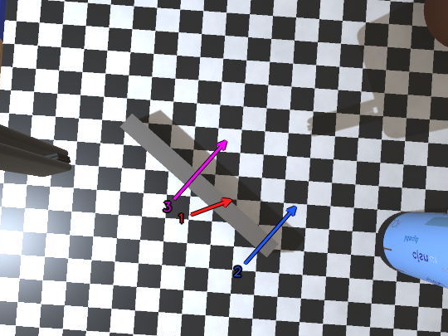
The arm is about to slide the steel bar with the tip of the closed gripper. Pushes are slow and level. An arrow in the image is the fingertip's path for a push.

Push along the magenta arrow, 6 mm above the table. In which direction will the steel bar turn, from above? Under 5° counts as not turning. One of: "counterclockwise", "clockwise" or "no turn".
clockwise
